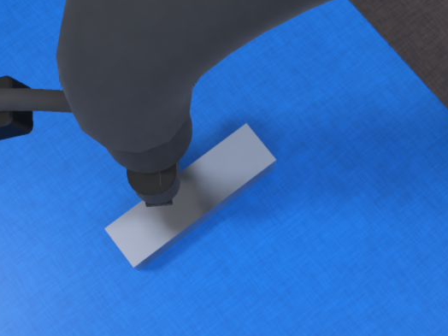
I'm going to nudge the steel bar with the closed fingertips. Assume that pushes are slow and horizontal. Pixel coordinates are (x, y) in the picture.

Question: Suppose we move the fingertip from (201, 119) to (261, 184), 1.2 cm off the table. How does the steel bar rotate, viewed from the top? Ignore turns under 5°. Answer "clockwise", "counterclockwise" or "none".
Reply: clockwise
